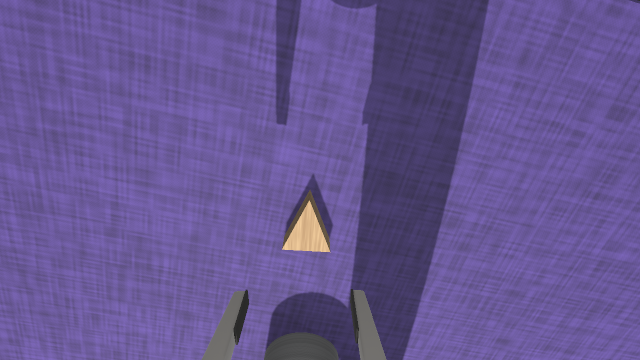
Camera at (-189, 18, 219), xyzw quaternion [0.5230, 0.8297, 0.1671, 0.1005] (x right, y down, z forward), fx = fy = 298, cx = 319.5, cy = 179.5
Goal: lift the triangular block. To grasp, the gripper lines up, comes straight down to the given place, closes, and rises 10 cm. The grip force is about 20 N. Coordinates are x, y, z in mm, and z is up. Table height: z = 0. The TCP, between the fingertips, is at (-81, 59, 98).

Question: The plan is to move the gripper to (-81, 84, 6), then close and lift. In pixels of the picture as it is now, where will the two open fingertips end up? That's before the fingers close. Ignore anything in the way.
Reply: (301, 223) and (365, 222)

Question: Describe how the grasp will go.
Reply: A finger hits the triangular block on the way in.

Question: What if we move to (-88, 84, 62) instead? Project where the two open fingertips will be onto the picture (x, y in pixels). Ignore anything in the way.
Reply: (301, 259) and (384, 258)

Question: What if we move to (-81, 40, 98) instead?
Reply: (213, 284) and (317, 283)

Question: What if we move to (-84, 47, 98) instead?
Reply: (228, 284) and (332, 284)

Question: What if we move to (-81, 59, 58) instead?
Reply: (262, 249) and (343, 248)

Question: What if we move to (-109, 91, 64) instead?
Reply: (325, 240) and (411, 240)

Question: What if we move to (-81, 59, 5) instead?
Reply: (273, 210) and (338, 210)

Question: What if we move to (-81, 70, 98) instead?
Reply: (268, 303) and (369, 302)

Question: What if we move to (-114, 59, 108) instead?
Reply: (269, 261) and (386, 261)
